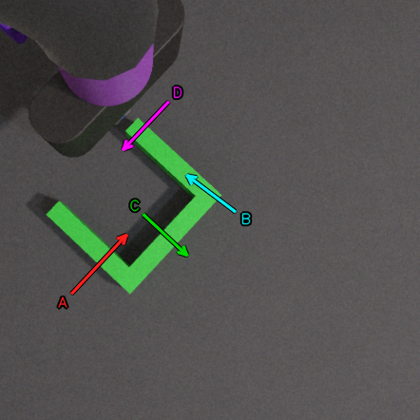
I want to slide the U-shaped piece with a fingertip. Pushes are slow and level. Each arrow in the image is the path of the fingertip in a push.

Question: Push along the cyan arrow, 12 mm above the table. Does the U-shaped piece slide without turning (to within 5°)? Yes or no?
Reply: No
